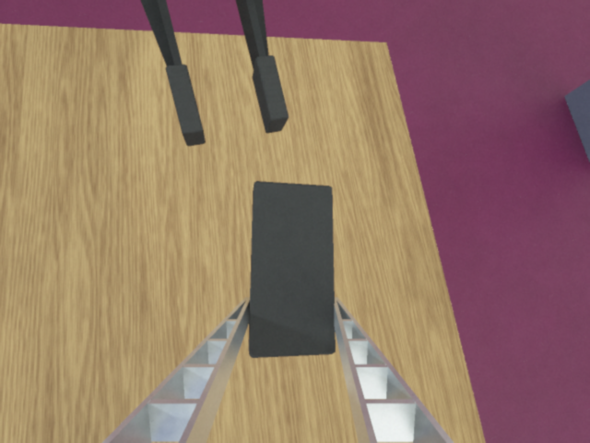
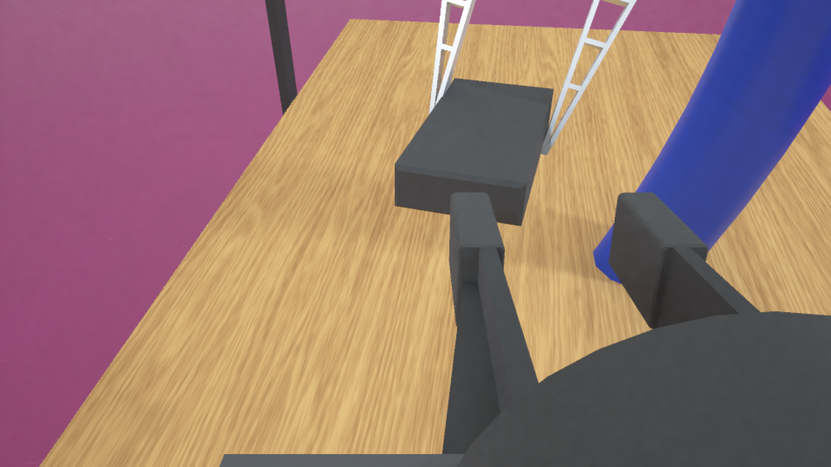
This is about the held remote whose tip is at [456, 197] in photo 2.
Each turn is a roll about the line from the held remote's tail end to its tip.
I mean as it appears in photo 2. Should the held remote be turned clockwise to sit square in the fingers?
Yes

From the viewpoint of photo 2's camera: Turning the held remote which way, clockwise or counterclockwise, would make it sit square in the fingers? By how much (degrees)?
11.4° clockwise
